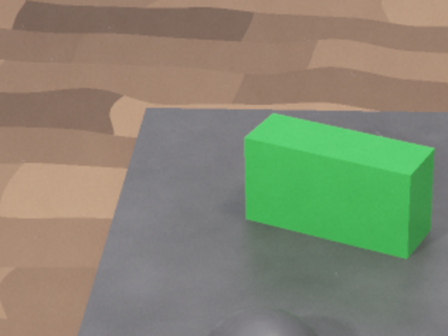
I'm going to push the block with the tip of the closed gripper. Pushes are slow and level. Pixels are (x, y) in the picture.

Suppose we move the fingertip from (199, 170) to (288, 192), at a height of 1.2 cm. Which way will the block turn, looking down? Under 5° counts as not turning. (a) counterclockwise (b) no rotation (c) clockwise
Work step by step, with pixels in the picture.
In the picture, it goes mostly right.
The center of mass is at (338, 184). Projected to the push's height, it's at (338, 204).
The push's line passes through the center of mass.
Pushing right, through the center of mass, slides it with almost no turn.
Answer: b
